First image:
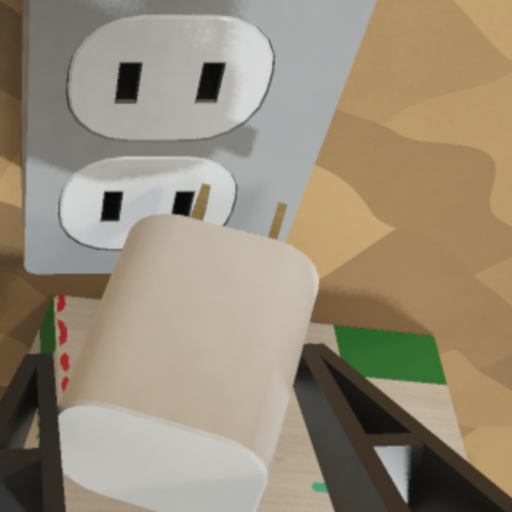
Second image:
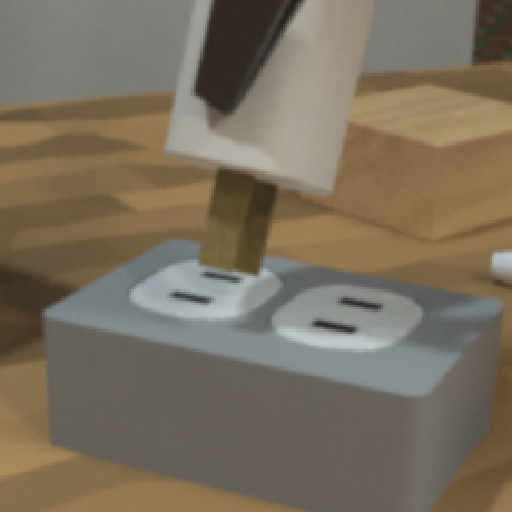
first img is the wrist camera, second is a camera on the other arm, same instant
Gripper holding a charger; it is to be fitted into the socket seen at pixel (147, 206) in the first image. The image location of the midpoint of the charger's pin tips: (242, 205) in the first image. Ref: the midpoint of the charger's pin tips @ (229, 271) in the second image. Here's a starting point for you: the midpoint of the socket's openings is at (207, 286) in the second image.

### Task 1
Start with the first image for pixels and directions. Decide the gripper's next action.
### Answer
Swing the charger's back end 20° right and 8° farther from the camera, pivoting on its tip. Turn it 2° clockwise, as seen from its back end. Shift the charger 16.0 mm left and 7.6 mm farther from the camera. Then push it straight in.
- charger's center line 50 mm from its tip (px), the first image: (159, 454)
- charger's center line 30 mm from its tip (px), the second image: (266, 99)
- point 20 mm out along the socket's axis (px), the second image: (207, 183)
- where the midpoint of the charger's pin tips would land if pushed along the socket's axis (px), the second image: (228, 321)
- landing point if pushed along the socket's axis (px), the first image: (234, 162)
